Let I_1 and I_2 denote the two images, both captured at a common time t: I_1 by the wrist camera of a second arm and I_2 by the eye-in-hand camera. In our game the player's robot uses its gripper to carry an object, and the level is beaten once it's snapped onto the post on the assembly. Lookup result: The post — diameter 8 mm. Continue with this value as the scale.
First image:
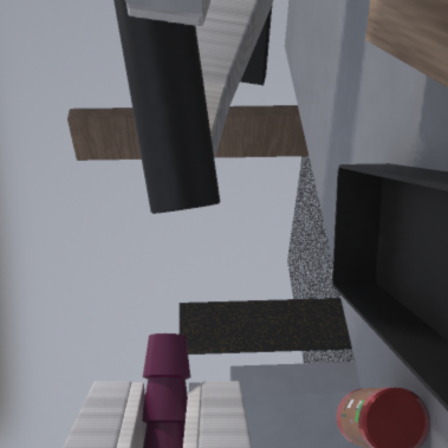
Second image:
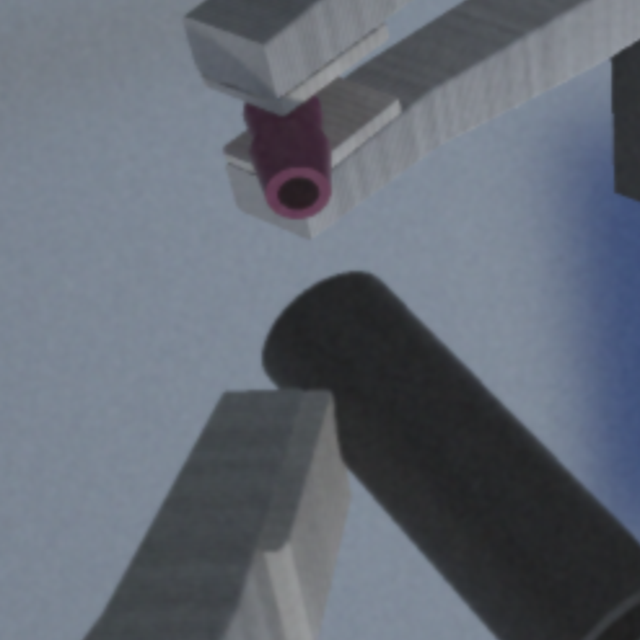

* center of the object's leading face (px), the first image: [185, 208]
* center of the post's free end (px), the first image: [167, 336]
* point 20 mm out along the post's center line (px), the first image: [169, 222]
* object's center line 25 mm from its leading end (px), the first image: [160, 50]
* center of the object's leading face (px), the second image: [324, 328]
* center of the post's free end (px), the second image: [298, 193]
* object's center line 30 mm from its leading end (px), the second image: [558, 579]
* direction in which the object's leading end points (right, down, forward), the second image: [-0.67, -0.61, 0.43]
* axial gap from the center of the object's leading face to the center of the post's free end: 22.5 mm
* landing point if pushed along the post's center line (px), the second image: [293, 170]
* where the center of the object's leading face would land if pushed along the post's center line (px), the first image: [184, 336]

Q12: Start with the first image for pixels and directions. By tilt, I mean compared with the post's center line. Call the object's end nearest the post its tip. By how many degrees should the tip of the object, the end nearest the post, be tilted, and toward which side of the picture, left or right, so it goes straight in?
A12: 10° to the left

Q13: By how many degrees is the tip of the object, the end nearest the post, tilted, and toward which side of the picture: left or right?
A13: 10° to the right

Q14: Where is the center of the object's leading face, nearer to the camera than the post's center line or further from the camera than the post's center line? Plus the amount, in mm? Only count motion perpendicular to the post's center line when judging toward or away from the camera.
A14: nearer, 0.3 mm

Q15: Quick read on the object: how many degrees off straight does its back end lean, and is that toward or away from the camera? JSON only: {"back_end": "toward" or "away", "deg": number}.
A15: {"back_end": "toward", "deg": 24}
